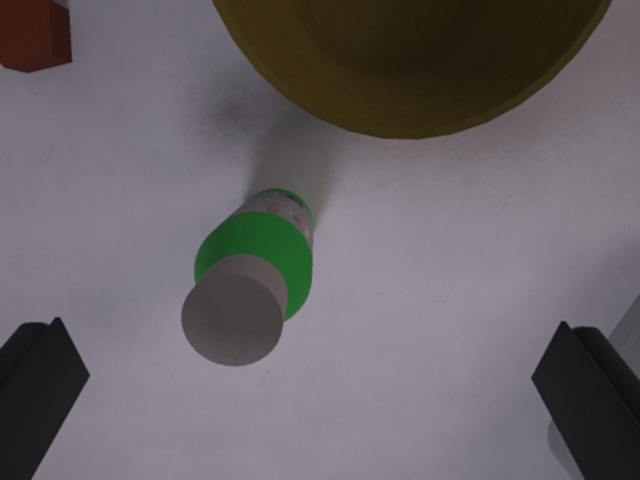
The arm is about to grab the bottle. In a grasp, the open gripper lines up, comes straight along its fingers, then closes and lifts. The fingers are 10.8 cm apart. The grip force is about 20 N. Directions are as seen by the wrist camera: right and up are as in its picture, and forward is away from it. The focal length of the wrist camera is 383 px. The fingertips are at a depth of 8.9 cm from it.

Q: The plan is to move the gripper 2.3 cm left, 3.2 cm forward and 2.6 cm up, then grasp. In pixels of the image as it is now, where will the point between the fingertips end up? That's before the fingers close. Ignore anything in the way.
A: [240, 237]

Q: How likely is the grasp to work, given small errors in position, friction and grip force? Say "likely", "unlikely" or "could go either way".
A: likely
